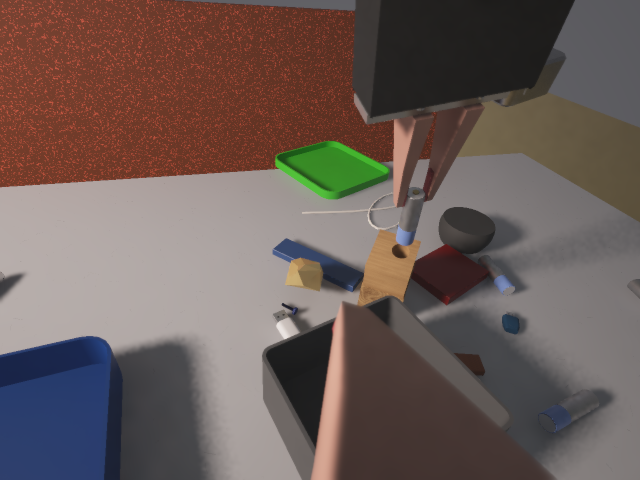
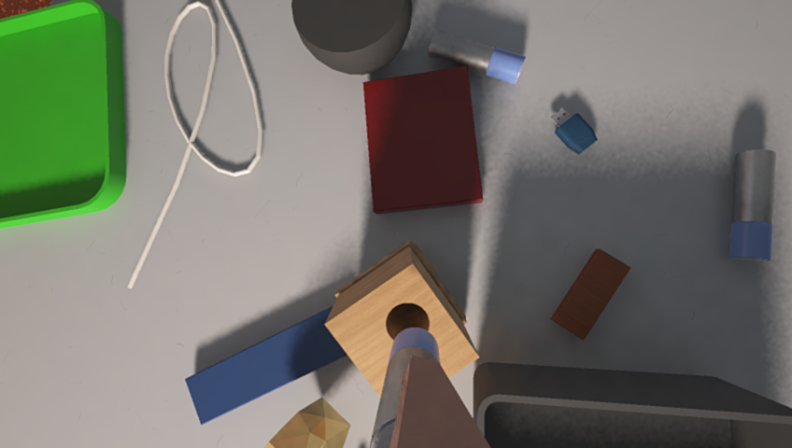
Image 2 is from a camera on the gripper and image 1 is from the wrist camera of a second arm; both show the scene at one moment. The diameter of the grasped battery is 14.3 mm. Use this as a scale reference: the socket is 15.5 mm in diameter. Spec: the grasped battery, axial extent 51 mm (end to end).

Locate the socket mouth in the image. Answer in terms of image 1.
(400, 251)
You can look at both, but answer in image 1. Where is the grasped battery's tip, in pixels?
(404, 239)
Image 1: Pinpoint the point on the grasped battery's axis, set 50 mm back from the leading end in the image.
(415, 192)
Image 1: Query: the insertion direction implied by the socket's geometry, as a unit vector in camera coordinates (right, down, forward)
[0.04, 0.61, 0.79]
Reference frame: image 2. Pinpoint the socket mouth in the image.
(407, 323)
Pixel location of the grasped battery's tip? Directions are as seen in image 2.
(415, 350)
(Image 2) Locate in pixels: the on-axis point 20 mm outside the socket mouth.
(409, 348)
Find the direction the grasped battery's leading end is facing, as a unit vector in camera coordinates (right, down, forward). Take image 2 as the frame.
[0.06, -0.05, 1.00]
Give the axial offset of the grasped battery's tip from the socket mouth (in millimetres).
19 mm
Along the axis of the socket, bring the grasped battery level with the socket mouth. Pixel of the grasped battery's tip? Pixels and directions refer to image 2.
(412, 326)
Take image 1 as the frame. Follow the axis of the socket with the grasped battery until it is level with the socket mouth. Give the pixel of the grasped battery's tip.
(401, 252)
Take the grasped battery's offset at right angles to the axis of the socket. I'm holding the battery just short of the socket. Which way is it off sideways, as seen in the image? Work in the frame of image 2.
Right.
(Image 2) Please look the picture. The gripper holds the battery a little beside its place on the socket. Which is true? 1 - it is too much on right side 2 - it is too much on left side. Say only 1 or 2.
1
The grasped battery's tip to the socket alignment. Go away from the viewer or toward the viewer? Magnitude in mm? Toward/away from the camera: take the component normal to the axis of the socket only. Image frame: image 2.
toward, 1 mm
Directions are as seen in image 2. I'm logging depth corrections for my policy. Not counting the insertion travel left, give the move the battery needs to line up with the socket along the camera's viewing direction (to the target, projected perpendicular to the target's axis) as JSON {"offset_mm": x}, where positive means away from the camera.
{"offset_mm": -1}
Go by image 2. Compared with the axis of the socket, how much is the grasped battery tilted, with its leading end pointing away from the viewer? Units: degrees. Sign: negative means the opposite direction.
4.6
